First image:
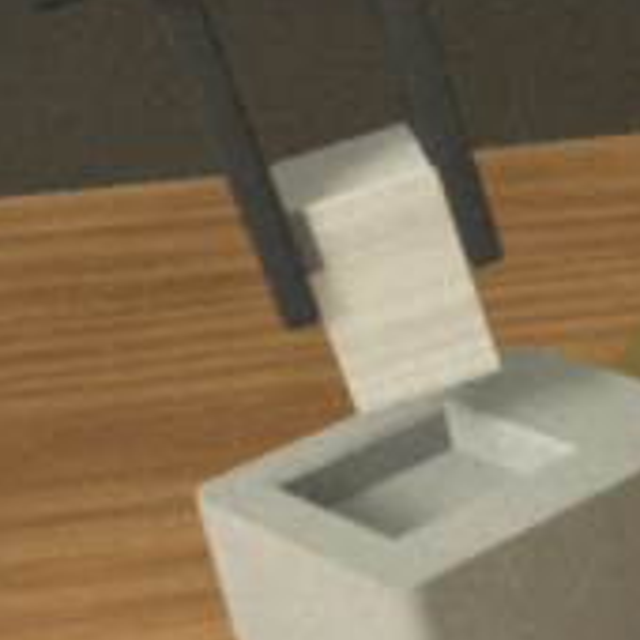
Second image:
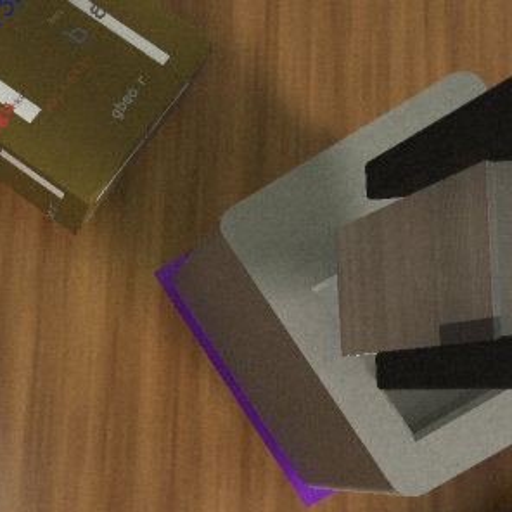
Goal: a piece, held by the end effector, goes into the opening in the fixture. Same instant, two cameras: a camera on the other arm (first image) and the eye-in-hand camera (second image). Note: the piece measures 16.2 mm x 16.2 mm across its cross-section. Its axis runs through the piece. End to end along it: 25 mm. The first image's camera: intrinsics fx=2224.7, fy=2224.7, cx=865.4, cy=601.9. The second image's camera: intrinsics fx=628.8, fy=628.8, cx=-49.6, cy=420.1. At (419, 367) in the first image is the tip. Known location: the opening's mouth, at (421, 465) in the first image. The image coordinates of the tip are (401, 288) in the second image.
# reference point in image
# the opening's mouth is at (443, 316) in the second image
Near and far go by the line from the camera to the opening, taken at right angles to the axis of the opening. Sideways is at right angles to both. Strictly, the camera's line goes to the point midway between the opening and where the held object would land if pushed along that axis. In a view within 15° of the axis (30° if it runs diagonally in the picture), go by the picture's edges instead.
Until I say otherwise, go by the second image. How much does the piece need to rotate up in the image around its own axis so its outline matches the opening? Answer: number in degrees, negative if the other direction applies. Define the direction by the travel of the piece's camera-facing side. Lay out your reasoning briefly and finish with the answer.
Across its tip, its midline runs from (397, 224) to (404, 351)
Matched to the opening, that would run from (368, 233) to (432, 342)
So it's rolled about 26° up in the image
So: -26

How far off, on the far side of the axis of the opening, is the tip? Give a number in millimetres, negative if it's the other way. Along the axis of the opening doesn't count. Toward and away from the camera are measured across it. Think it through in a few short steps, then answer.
The second image: tip at (401, 288), opening at (443, 316)
The first image: tip at (419, 367), opening at (421, 465)
Let g be the gap along the axis, d the offset away from the second image's camera, and s the offset downward in the second image
s ≈ -5.6 mm
In the second image it looks -2.8 mm out along the axis: 0.56 g + 0.83 d + 0.04 s = -2.8
In the first image it looks 10.8 mm out along the axis: 0.91 g - 0.38 d - 0.15 s = 10.8
Solving: g = 7.5 mm, d = -8.2 mm
So: -8.2
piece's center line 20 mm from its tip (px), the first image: (362, 206)
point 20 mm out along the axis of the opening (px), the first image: (382, 296)
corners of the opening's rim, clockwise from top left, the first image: (273, 480), (443, 403), (570, 449), (395, 535)
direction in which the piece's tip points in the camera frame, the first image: [0.20, 0.81, 0.55]
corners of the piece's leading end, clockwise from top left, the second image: (332, 230), (463, 218), (469, 346), (339, 356)
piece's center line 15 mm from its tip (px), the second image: (497, 264)
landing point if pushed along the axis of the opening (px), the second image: (368, 303)
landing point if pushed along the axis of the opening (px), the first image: (432, 427)
